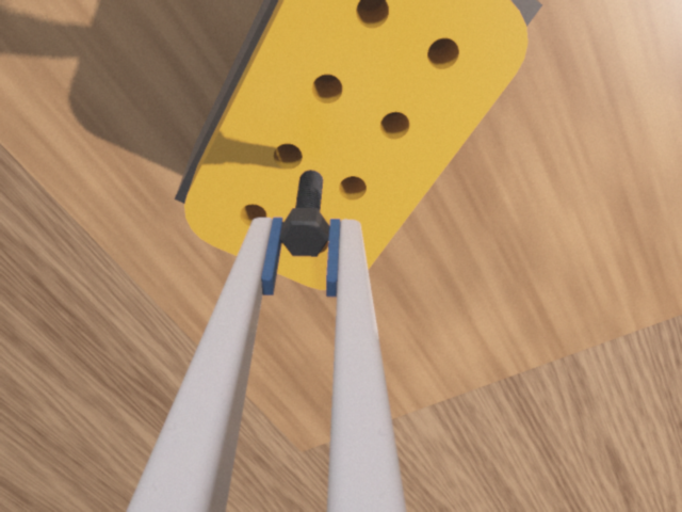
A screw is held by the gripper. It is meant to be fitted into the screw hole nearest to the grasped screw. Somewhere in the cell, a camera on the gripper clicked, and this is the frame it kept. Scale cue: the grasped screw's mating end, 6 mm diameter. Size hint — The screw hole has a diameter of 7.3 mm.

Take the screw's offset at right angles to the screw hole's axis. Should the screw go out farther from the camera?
No
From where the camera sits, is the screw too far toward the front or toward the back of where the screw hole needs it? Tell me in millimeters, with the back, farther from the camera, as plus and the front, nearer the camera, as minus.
+1.5 mm
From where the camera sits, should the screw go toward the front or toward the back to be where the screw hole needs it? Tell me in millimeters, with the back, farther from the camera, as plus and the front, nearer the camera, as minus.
-1.5 mm
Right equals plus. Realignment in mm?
-6.2 mm
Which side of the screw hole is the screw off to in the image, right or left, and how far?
Right, 6.2 mm
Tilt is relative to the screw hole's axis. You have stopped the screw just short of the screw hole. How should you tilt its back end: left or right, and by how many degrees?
Right, 2°
